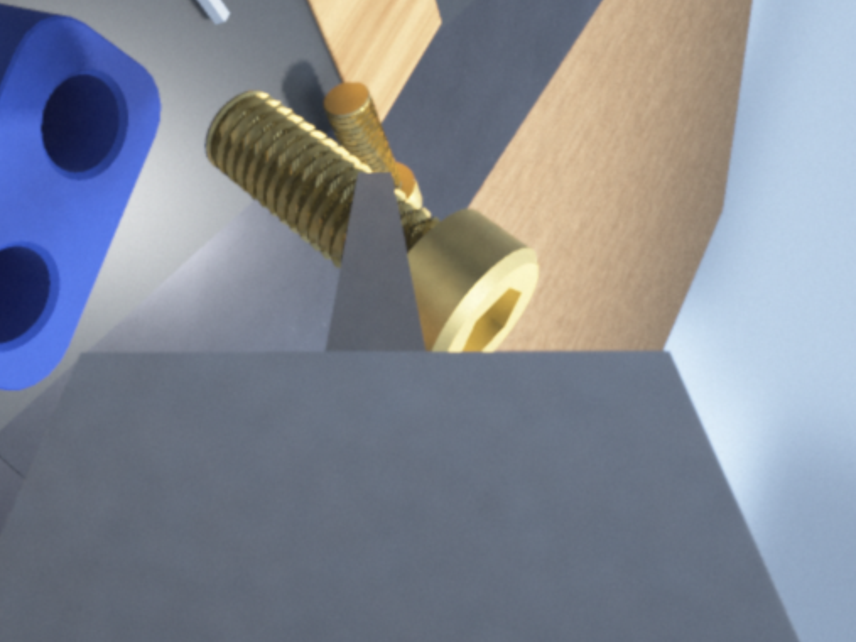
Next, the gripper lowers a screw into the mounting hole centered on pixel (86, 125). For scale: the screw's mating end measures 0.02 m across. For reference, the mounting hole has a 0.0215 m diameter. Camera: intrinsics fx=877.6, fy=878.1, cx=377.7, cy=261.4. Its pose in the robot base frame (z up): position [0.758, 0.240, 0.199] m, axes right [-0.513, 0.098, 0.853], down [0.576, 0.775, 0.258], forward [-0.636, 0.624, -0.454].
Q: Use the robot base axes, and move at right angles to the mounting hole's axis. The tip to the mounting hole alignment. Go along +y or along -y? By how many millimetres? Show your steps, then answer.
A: Move down in the image ≈ 7.3 mm, along [0.63, 0.78, 0.00]
Move farther from the camera ≈ -15.5 mm, along [-0.78, 0.63, 0.00]
y: 7.3 × 0.78 + -15.5 × 0.63 = -4.1 mm
=> 4.1 mm -y
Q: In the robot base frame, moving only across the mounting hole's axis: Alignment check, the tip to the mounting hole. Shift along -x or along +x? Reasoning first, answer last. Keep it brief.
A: Move down in the image ≈ 7.3 mm, along [0.63, 0.78, 0.00]
Move farther from the camera ≈ -15.5 mm, along [-0.78, 0.63, 0.00]
x: 7.3 × 0.63 + -15.5 × -0.78 = 16.7 mm
=> +x
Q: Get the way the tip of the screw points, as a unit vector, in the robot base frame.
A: [-0.22, -0.25, -0.94]
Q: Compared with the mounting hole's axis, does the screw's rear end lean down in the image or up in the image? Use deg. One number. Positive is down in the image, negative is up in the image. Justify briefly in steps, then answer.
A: Tip at (238, 128)
50 mm back along its center line: (406, 258)
If it were straight, that would be at (443, 178)
The difference has a component of 87.3 px down in the image
At about 5.22 px/mm, that's 87.3 / 5.22 = 16.7 mm
Its rear end leans asin(16.7 / 50) = 20° that way, so its tip points up in the image
=> 20
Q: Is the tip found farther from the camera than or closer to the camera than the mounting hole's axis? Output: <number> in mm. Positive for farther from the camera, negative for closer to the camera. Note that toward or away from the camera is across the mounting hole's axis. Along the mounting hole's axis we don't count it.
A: 15.5
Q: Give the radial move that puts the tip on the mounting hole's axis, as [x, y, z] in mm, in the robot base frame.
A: [16.7, -4.0, 0.0]
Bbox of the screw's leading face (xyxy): [205, 91, 269, 164]
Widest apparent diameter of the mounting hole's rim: 99 px
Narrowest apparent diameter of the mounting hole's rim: 77 px
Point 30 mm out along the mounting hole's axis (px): (191, 153)
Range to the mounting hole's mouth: 20.2 cm
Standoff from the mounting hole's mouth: 27.9 mm
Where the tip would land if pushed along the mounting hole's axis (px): (144, 105)
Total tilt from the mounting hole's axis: 20°
